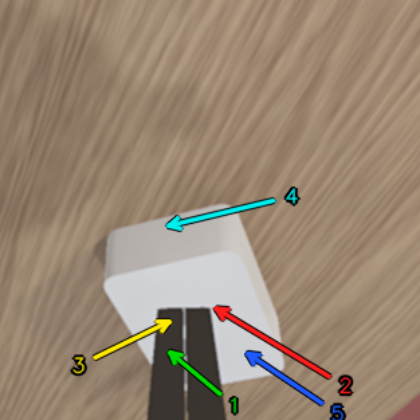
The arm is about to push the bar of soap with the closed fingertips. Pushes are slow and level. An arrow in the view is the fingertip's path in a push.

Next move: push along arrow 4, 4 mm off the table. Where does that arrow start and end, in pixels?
From [273, 200] to [168, 225]

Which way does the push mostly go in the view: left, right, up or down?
left

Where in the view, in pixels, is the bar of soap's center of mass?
[198, 305]

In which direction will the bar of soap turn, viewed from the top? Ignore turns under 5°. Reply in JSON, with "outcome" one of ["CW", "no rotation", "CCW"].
{"outcome": "CCW"}
